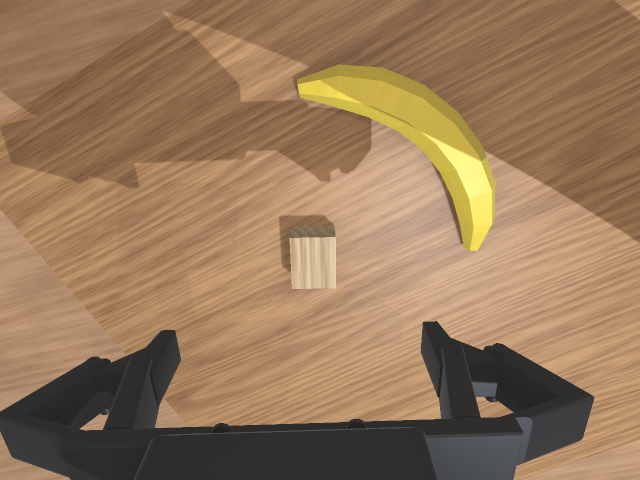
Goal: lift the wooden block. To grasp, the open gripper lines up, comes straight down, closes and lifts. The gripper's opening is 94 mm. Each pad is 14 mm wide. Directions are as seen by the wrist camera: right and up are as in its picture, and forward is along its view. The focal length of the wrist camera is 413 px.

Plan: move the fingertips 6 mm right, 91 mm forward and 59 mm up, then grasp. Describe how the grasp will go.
The fingers miss it, and close on air.
